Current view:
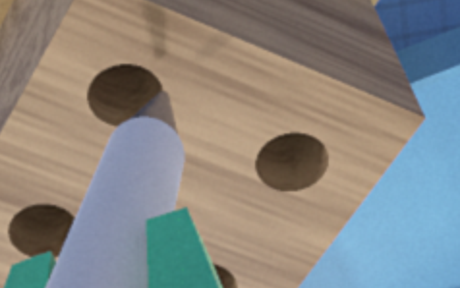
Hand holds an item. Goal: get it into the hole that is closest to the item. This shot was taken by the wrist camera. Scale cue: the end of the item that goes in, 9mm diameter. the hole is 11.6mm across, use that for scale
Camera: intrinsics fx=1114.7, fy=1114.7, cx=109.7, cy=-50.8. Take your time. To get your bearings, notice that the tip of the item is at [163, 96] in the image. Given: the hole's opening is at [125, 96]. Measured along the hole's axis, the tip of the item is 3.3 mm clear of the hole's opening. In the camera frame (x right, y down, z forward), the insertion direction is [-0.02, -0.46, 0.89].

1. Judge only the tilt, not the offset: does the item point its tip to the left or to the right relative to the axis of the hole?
right
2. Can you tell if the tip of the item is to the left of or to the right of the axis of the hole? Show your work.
Tip at [163, 96], hole at [125, 96]
Gap along the axis ≈ 3.3 mm
Pushed straight in, it lands at [162, 84]
Its miss has a component of 37.5 px to the right
Scale that way ≈ 6.62 px/mm
Offset = 37.5 / 6.62 = 5.7 mm
Answer: right
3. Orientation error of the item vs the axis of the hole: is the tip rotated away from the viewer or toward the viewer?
away
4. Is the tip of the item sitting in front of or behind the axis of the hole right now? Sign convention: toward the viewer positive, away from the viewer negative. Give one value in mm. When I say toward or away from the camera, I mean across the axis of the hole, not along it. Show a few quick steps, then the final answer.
Tip at [163, 96], hole at [125, 96]
Gap along the axis ≈ 3.3 mm
Pushed straight in, it lands at [162, 84]
Its miss has a component of 8.4 px toward the viewer
Scale that way ≈ 5.5 px/mm
Offset = 8.4 / 5.5 = 1.5 mm
Answer: 1.5
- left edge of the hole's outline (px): [87, 99]
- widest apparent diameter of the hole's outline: 76 px
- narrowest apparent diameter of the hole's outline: 63 px
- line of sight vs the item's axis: 17°
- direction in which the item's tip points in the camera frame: [0.13, -0.15, 0.98]
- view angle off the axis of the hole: 35°
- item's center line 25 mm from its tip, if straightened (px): [176, 208]
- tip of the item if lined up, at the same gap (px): [126, 108]
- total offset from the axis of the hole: 5.9 mm
